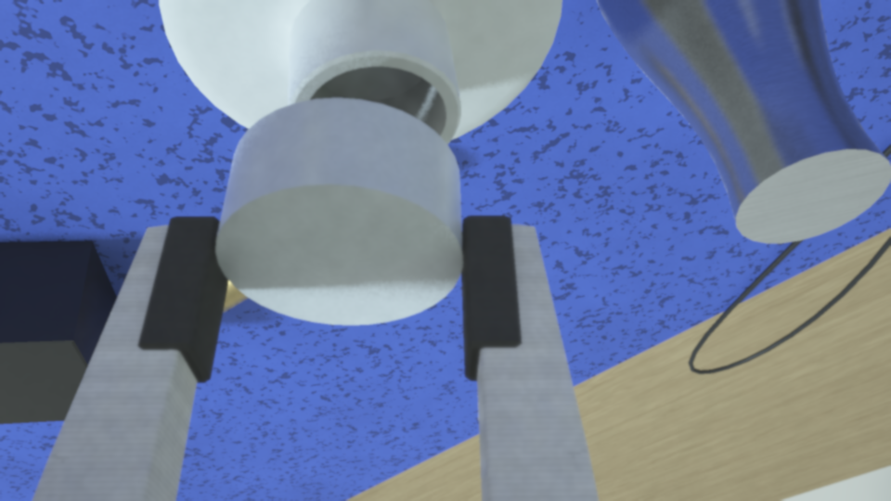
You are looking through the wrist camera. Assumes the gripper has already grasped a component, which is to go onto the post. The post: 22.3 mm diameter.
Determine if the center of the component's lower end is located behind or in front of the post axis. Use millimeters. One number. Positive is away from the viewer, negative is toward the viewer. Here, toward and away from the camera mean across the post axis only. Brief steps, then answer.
Leading end at (348, 180), post at (376, 121)
Gap along the axis ≈ 8.4 mm
Pushed straight on, it lands at (345, 130)
Its miss has a component of 8.2 px away from the viewer
Scale that way ≈ 5.47 px/mm
Offset = 8.2 / 5.47 = 1.5 mm
=> 1.5
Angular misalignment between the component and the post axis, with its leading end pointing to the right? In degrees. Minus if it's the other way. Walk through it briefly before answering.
Leading end at (348, 180)
10 mm back along its center line: (342, 245)
If it were straight, that would be at (351, 246)
The difference has a component of 8.6 px to the left
At about 8.69 px/mm, that's 8.6 / 8.69 = 1.0 mm
Its tail end leans asin(1.0 / 10) = 6° that way, so its leading end points to the right
=> 6
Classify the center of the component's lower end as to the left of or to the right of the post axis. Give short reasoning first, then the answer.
Leading end at (348, 180), post at (376, 121)
Gap along the axis ≈ 8.4 mm
Pushed straight on, it lands at (345, 130)
Its miss has a component of 31.3 px to the left
Scale that way ≈ 7.76 px/mm
Offset = 31.3 / 7.76 = 4.0 mm
=> left
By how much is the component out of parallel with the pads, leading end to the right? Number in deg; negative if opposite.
0
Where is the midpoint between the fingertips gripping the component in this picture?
(344, 236)
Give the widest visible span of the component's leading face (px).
227 px
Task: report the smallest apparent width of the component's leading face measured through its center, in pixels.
148 px
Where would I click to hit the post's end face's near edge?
(373, 56)
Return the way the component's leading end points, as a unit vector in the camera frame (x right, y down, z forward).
[-0.02, -0.81, 0.58]
